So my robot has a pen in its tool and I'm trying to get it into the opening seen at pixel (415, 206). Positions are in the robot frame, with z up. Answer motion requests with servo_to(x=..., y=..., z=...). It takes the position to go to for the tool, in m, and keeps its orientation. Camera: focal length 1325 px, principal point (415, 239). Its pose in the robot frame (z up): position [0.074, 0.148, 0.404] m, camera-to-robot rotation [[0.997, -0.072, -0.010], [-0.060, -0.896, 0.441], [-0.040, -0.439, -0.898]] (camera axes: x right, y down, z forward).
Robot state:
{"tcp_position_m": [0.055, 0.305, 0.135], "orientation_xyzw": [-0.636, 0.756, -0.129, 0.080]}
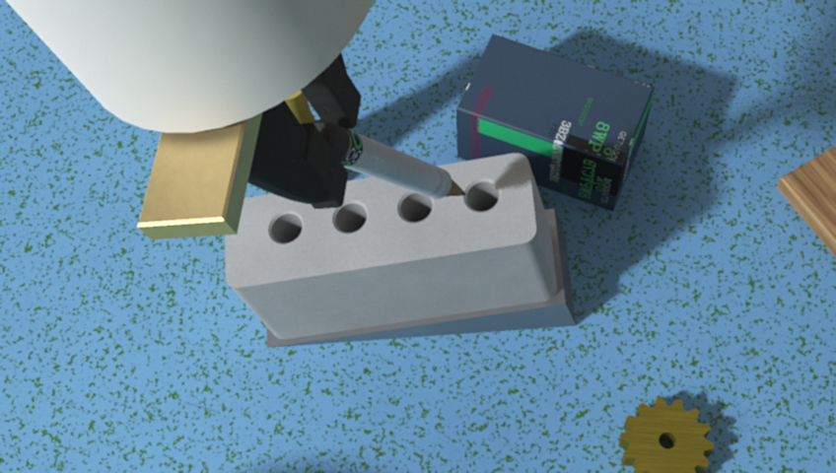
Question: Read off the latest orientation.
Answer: [-0.636, 0.756, -0.129, 0.080]

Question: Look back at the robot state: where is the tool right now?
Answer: [0.055, 0.305, 0.135]

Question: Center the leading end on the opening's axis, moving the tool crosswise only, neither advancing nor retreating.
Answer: servo_to(x=0.039, y=0.308, z=0.132)
